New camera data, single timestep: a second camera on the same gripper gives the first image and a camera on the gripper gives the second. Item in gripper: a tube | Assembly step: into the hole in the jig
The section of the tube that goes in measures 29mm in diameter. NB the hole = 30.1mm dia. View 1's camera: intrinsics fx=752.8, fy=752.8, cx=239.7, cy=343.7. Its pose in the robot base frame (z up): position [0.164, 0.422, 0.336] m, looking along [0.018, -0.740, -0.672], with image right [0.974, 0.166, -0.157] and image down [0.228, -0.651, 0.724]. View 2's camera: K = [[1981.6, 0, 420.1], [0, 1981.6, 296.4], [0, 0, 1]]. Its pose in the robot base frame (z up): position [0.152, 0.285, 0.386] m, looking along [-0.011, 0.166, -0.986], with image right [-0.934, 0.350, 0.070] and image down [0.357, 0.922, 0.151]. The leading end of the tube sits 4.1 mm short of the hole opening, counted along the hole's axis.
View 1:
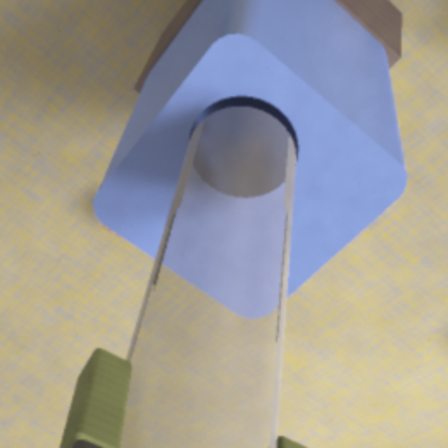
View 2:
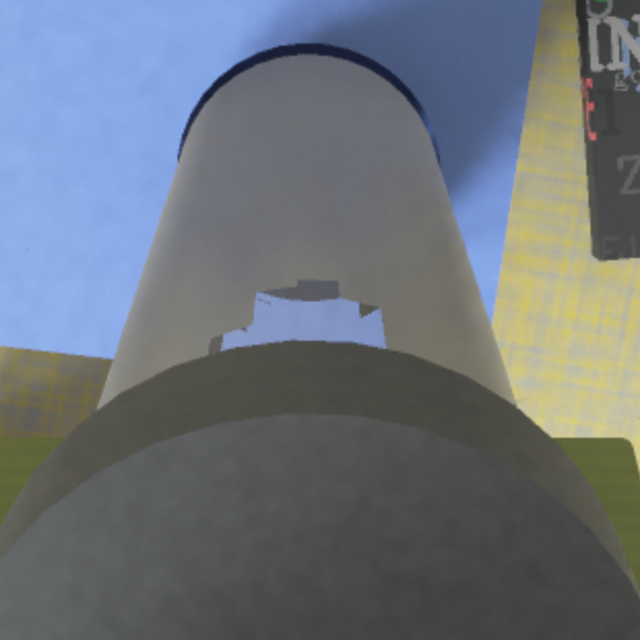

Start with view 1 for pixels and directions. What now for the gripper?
It's lined up and straight, so push it straight in.
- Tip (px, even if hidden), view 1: (242, 156)
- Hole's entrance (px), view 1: (243, 149)
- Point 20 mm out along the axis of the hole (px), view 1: (237, 186)
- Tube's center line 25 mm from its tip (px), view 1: (233, 206)
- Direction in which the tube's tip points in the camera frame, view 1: [0.09, -0.67, 0.74]
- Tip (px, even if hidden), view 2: (308, 182)
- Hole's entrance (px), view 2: (309, 174)
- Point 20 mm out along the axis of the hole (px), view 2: (308, 214)
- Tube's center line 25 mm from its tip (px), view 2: (308, 232)
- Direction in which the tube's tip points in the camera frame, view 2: [-0.05, -0.26, 0.96]
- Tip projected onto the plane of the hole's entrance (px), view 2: (308, 174)
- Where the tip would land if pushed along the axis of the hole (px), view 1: (243, 149)
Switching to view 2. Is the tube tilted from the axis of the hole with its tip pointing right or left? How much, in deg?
0 degrees
